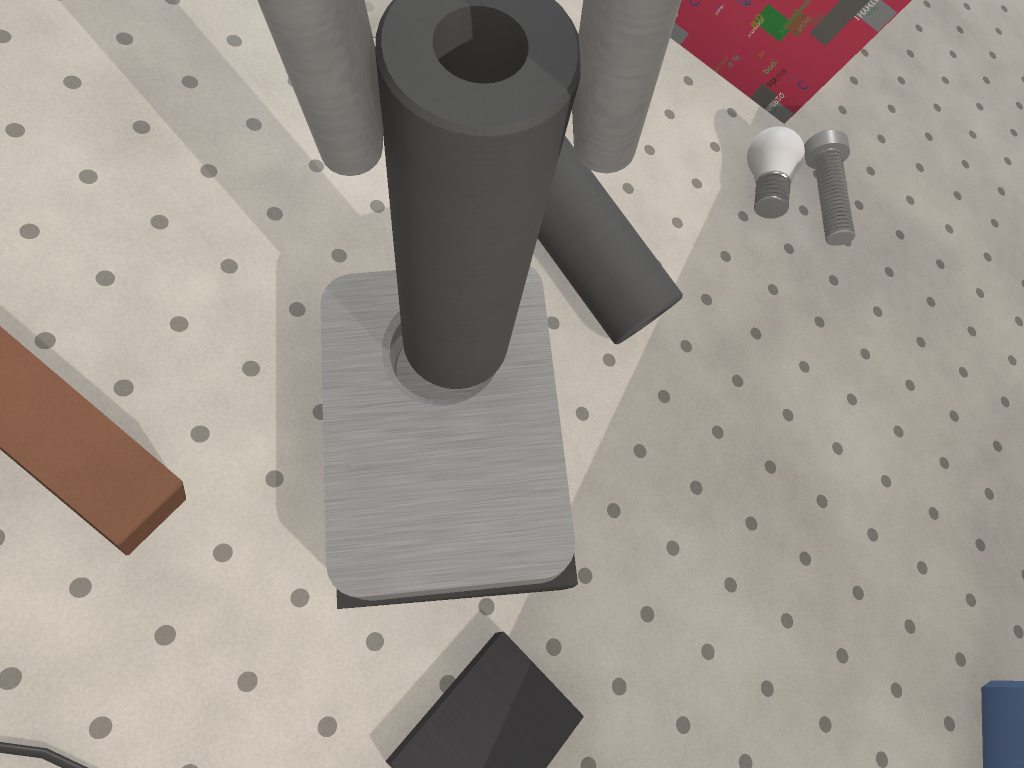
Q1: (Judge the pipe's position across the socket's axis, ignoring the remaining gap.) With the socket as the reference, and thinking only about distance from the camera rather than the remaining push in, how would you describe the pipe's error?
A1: Closer to the camera than the target
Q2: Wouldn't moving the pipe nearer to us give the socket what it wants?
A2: No
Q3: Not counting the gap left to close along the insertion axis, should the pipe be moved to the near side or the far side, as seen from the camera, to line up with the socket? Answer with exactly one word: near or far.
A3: far
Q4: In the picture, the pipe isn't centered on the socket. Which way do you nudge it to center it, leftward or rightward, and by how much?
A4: Leftward, 4.3 mm
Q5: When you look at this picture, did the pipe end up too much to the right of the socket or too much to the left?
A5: right
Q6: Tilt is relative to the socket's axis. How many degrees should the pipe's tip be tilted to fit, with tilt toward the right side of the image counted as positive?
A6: 5°
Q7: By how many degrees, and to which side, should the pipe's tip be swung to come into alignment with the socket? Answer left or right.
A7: 5 degrees, right
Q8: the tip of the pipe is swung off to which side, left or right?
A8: left
